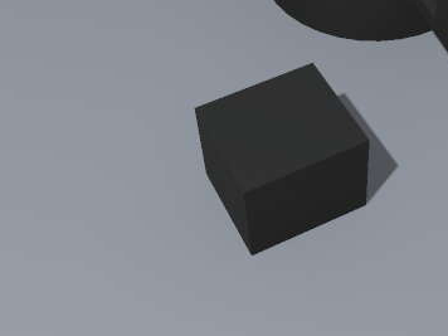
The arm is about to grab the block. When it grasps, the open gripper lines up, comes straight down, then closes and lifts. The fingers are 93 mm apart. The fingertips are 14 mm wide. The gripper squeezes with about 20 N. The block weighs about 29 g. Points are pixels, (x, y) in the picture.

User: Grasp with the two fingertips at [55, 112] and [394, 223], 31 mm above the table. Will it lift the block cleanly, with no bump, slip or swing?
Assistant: No.
